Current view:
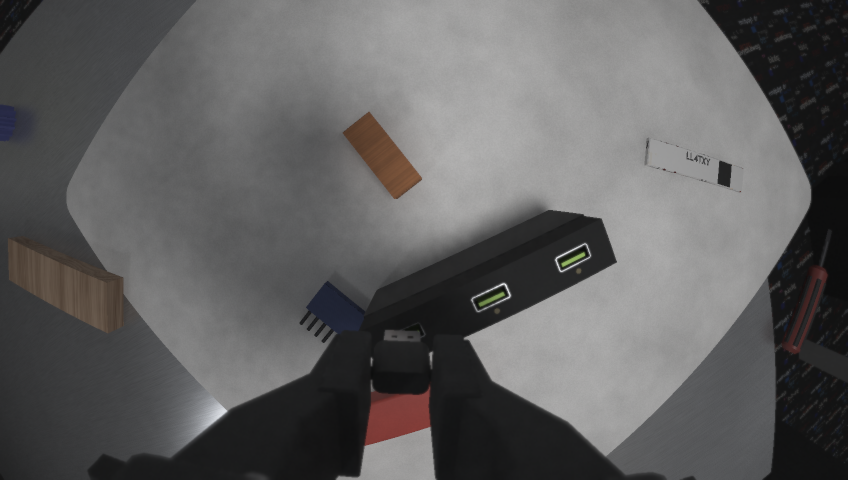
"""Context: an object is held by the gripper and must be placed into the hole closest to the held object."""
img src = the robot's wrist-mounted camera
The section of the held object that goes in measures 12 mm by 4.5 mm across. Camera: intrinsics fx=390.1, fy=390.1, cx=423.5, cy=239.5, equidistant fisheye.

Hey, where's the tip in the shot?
(402, 336)

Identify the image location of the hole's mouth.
(405, 335)

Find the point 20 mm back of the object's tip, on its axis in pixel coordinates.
(401, 362)

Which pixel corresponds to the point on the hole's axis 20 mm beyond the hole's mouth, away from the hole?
(402, 358)

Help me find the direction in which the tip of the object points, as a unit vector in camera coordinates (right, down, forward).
[-0.04, -0.16, 0.99]

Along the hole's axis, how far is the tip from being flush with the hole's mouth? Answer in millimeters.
3.7 mm

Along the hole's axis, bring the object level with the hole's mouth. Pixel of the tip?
(402, 332)

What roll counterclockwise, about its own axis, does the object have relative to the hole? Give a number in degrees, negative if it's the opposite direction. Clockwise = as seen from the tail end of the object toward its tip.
-28

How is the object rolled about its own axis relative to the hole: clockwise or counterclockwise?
clockwise

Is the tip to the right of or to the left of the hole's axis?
left

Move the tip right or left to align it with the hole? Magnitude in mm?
1.2 mm right

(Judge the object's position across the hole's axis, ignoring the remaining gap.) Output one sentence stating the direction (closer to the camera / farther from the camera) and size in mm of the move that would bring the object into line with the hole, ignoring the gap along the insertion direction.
Move it 1.0 mm farther from the camera.

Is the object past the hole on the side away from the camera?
No

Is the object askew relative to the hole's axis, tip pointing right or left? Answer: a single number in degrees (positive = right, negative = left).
-3

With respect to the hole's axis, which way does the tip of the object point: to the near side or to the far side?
near side
